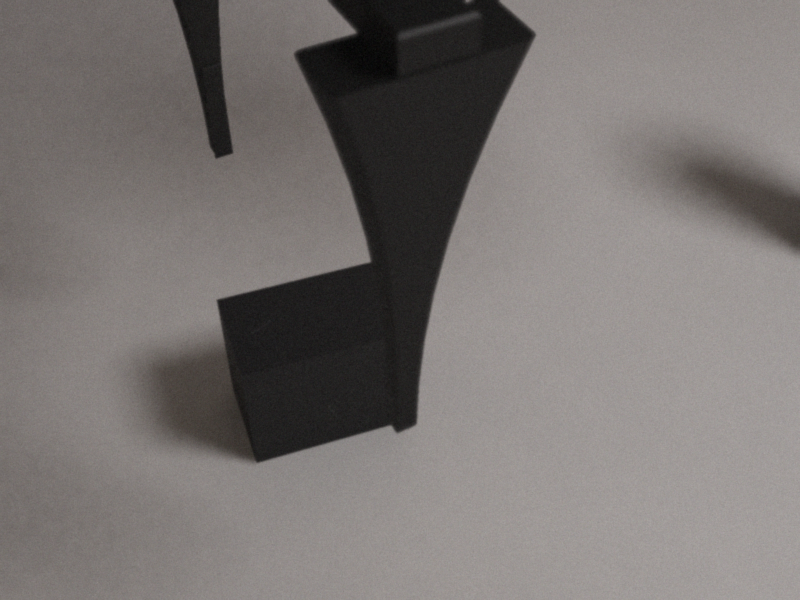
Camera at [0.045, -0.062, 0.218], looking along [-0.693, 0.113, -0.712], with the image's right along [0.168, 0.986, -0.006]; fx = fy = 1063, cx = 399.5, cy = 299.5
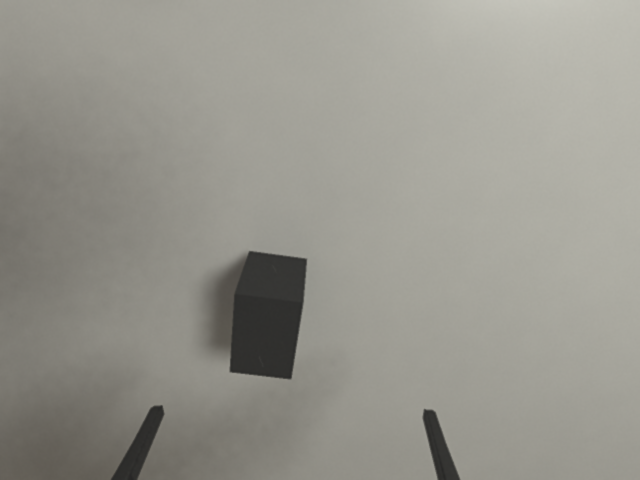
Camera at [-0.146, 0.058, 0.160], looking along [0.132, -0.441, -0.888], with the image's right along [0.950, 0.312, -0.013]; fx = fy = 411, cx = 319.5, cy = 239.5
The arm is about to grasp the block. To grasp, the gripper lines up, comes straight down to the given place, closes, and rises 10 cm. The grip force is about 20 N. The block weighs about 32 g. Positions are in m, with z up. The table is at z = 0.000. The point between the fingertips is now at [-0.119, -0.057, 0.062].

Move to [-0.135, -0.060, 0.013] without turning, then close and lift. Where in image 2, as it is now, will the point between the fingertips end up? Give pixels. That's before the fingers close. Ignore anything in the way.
[265, 315]

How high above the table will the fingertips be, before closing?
0.013 m

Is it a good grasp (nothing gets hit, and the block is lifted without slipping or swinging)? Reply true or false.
true

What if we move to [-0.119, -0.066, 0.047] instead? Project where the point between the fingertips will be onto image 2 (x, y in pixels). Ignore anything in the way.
[288, 394]
